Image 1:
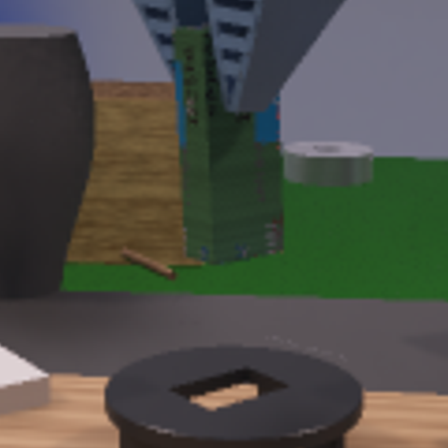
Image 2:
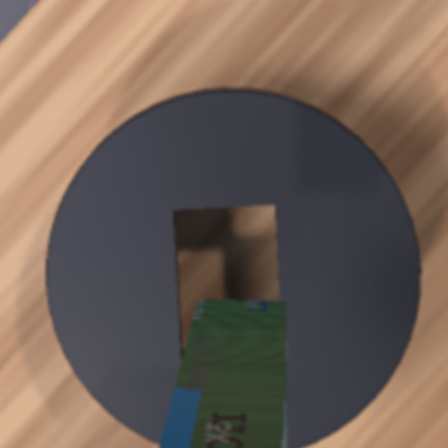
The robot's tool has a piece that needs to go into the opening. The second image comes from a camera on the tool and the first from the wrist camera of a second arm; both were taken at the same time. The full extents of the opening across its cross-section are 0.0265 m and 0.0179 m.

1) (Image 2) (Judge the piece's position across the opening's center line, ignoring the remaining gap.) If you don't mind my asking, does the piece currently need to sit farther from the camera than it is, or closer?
closer
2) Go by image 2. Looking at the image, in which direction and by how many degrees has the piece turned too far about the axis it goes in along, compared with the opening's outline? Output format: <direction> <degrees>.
clockwise 3
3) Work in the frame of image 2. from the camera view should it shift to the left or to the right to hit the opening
to the left
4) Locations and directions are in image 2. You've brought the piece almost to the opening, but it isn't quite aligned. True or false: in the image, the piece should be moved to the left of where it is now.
True
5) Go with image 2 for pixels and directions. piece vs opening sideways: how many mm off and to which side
2.9 mm, right
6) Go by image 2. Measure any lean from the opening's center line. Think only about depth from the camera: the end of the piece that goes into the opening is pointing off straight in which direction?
Toward the camera
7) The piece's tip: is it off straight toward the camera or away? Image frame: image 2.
Toward, by 2°.
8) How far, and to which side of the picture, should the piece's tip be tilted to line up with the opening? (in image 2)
3° to the left
